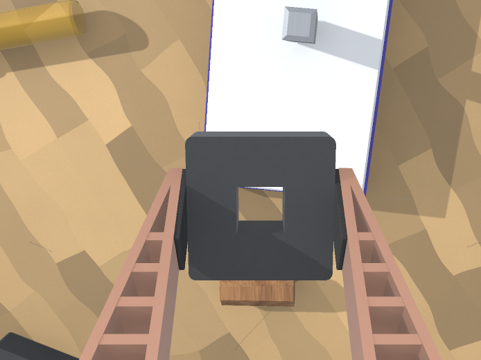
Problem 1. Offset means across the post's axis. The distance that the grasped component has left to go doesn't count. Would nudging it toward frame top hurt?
No

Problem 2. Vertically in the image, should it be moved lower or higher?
Higher

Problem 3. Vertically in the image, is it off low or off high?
Low

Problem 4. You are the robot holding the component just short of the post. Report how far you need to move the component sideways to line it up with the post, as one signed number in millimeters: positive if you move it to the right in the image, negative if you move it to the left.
+9 mm

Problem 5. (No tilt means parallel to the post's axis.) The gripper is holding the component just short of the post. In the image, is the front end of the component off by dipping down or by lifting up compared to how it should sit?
down

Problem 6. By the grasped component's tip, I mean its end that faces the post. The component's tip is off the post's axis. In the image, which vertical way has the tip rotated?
Down

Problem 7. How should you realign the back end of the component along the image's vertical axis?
Tilt it down

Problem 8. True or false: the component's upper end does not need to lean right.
true

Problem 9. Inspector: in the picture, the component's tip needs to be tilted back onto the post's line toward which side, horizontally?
Right

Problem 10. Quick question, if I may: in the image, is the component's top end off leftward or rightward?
It is off 6° rightward.

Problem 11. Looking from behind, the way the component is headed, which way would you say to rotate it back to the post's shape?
Clockwise.

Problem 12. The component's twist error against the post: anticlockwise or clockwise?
The twist error is anticlockwise.
